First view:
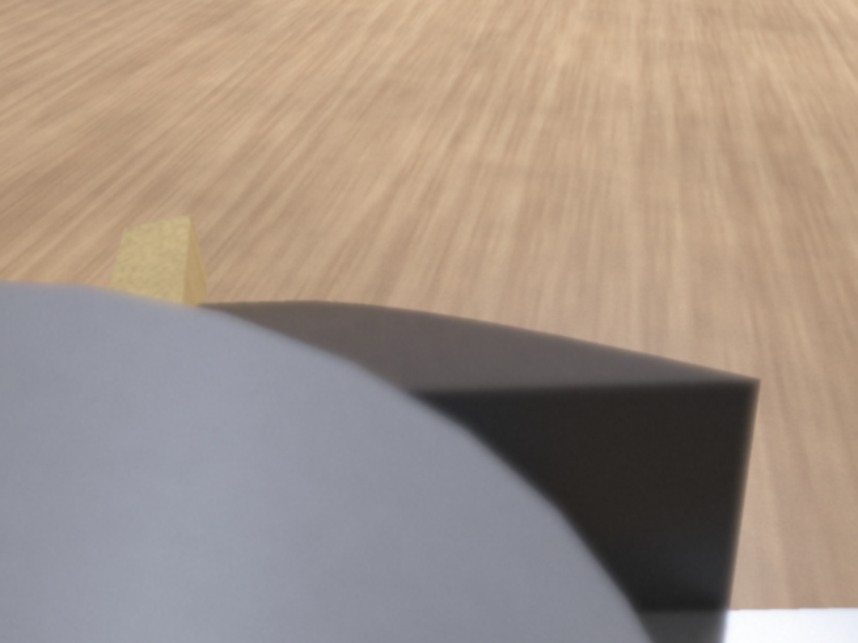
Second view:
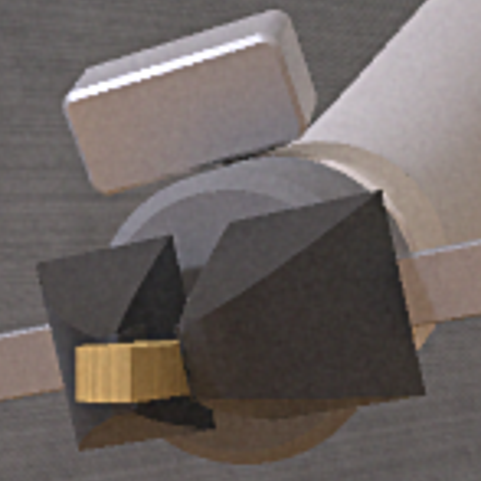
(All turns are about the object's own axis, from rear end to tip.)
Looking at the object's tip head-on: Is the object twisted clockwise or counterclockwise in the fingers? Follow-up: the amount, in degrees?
Clockwise, 11°
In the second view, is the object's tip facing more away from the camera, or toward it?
Toward
